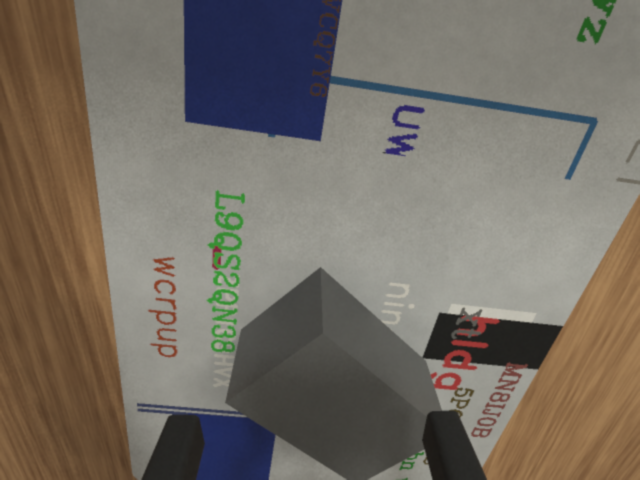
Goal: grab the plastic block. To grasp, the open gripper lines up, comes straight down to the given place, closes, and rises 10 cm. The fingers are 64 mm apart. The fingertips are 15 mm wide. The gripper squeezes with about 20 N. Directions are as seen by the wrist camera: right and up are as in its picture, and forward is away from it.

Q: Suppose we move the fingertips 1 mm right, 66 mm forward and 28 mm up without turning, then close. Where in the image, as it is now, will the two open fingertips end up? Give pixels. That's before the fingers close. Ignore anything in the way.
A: (247, 299) and (390, 298)

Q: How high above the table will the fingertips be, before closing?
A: 25 mm

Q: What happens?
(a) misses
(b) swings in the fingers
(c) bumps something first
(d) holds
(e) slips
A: e

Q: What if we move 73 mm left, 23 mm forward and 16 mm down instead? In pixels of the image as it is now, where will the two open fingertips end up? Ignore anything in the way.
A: (7, 446) and (195, 443)

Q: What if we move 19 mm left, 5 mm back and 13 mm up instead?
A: (129, 390) and (361, 387)

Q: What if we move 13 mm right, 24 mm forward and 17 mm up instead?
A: (259, 349) and (444, 346)
